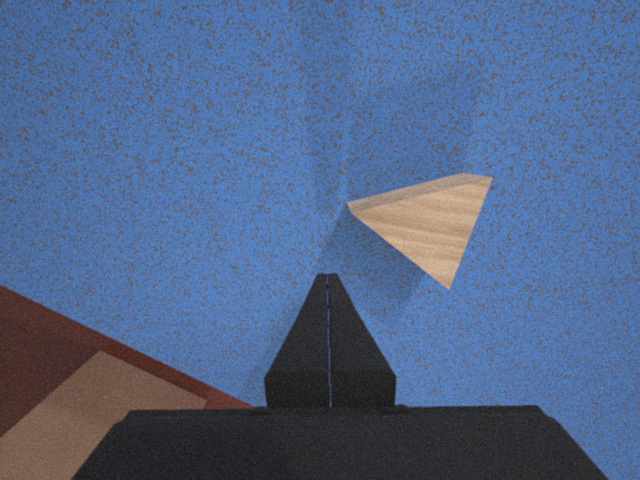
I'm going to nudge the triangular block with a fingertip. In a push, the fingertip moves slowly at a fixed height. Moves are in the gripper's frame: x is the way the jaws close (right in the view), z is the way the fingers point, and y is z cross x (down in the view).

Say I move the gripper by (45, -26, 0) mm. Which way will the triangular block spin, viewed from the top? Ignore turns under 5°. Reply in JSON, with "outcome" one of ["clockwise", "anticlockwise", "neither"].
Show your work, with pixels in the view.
The push goes from (327, 278) to (407, 234).
In the view, it goes mostly right.
The center of mass is at (420, 222). Projected to the push's height, it's at (424, 224).
The push's line passes through the center of mass.
Pushing right, through the center of mass, slides it with almost no turn.
Answer: {"outcome": "neither"}

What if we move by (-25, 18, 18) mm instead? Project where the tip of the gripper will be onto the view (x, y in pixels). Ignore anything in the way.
(290, 291)

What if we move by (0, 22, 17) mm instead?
(327, 297)

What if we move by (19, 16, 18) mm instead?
(356, 287)

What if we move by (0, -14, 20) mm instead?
(326, 245)
